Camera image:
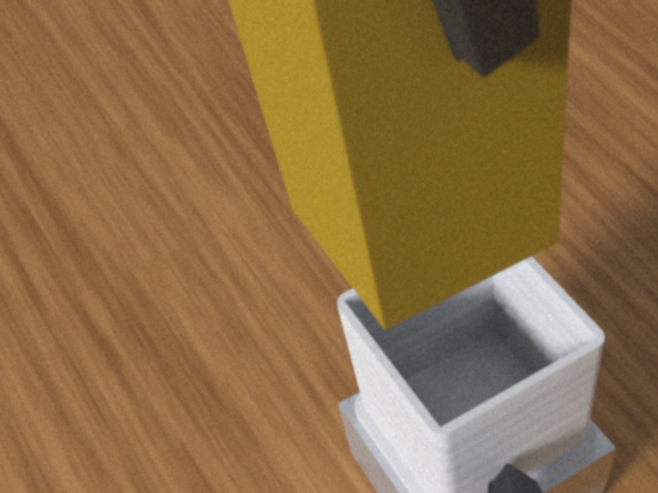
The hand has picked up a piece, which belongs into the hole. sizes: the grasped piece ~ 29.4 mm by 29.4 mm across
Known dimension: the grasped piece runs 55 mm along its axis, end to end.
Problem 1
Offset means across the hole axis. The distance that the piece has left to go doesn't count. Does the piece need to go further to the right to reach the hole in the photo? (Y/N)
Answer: Y

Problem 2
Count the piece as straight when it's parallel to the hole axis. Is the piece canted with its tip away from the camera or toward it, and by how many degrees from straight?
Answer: Tip toward the camera, 1.7°

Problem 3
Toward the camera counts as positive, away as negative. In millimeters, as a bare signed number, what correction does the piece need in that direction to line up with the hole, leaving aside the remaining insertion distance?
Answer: -3

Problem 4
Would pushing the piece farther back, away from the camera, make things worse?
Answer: No
